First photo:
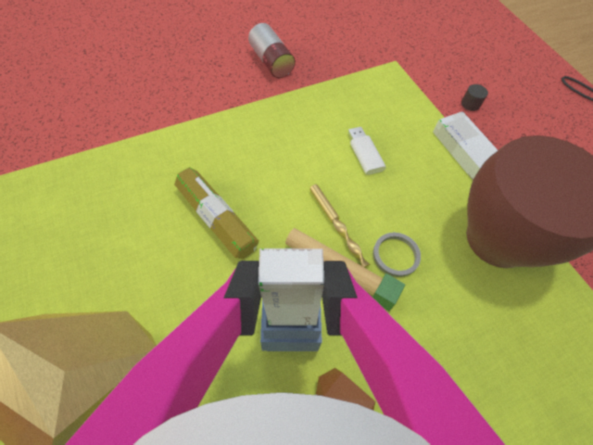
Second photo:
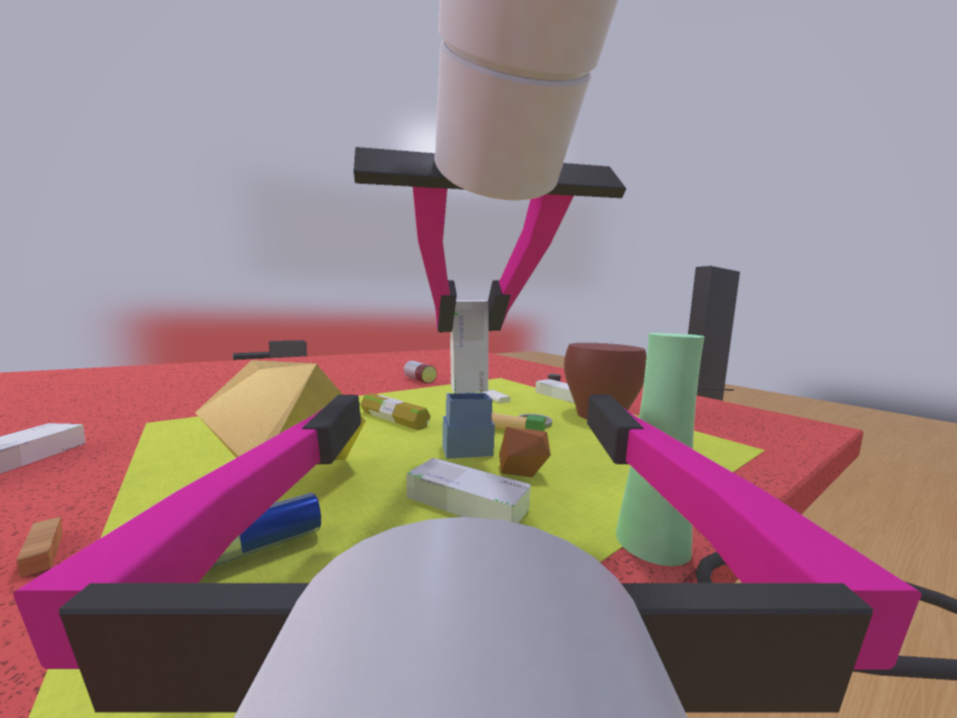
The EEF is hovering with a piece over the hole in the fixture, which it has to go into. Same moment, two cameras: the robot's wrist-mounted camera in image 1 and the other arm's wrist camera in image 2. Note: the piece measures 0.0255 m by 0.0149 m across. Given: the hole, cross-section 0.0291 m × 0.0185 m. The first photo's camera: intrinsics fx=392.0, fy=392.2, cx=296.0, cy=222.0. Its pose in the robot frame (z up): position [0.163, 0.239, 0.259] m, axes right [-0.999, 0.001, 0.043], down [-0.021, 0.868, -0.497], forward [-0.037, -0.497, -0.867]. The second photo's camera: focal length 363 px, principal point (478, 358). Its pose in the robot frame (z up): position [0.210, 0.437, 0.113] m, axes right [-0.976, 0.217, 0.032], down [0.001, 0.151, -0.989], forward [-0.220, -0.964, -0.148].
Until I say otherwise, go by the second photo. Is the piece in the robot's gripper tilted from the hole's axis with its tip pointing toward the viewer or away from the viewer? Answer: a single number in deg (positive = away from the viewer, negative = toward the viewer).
2
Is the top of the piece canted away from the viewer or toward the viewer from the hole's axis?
Toward
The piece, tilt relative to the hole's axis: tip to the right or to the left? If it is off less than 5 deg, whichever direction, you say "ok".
ok
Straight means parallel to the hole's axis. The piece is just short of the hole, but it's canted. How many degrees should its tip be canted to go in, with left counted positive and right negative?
+2°
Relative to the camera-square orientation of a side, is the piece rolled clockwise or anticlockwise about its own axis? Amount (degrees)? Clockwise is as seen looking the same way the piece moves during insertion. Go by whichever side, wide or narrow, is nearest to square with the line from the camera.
Anticlockwise, 11 deg
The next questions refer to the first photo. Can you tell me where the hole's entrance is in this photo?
(292, 311)
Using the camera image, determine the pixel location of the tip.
(292, 311)
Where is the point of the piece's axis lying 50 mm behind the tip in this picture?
(291, 280)
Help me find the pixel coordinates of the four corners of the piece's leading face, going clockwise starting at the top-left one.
(270, 299), (314, 299), (315, 323), (270, 323)
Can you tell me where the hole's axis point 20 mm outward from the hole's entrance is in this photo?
(293, 299)
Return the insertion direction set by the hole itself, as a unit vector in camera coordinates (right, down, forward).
[-0.04, 0.50, 0.87]
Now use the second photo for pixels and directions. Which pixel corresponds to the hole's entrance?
(468, 396)
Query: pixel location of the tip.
(469, 390)
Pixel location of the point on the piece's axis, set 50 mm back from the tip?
(468, 324)
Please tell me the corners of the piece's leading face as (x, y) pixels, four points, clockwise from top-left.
(452, 388), (482, 386), (487, 391), (454, 393)
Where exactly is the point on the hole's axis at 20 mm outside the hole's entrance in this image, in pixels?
(469, 370)
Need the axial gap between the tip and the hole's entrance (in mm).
5.1 mm
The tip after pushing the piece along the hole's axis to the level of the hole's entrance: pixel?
(469, 396)
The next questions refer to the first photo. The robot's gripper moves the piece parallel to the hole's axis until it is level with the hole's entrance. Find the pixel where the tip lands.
(292, 314)
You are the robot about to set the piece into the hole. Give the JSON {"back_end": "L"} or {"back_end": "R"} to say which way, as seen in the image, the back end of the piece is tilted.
{"back_end": "L"}
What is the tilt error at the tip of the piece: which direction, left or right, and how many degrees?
Right, 2°
